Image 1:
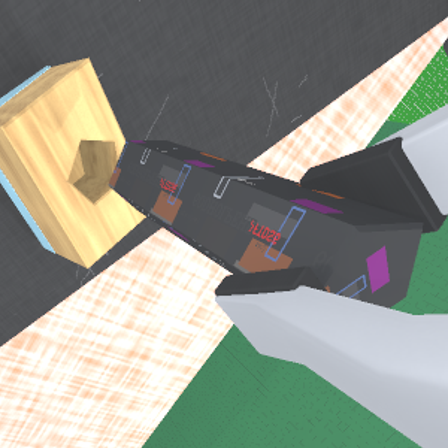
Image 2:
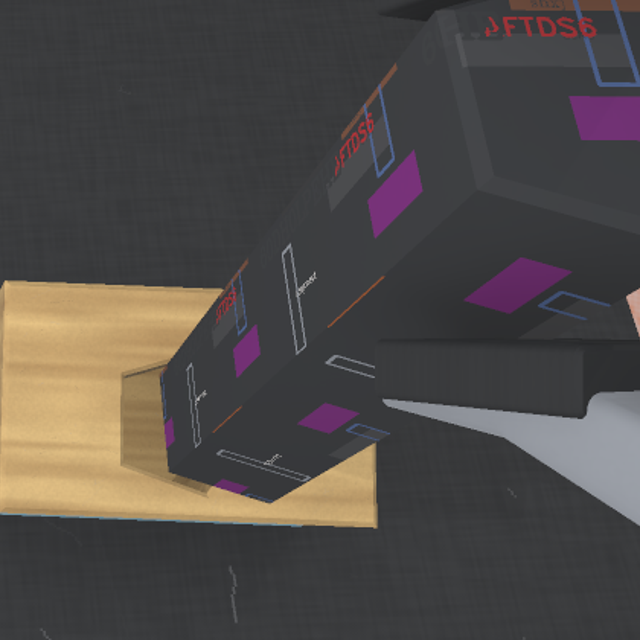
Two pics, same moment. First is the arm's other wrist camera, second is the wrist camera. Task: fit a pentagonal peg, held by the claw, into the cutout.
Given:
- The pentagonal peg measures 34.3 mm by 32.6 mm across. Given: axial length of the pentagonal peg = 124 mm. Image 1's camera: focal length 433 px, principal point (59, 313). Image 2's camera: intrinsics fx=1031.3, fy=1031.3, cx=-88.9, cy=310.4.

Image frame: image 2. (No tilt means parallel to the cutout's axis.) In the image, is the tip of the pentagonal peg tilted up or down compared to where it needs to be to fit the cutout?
down
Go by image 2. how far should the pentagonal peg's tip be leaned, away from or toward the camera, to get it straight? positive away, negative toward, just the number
+2.3°
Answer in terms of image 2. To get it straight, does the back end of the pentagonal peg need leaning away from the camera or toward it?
Toward the camera
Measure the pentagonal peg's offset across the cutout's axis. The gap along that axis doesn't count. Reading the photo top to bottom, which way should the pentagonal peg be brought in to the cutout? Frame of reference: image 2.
Toward the top
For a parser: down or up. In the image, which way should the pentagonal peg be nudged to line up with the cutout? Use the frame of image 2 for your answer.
up
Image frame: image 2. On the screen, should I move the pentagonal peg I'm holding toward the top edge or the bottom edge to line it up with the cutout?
top
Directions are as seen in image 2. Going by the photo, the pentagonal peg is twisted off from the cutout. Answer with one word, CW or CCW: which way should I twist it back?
CW
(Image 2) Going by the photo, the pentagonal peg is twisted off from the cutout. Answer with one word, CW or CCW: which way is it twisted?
CCW
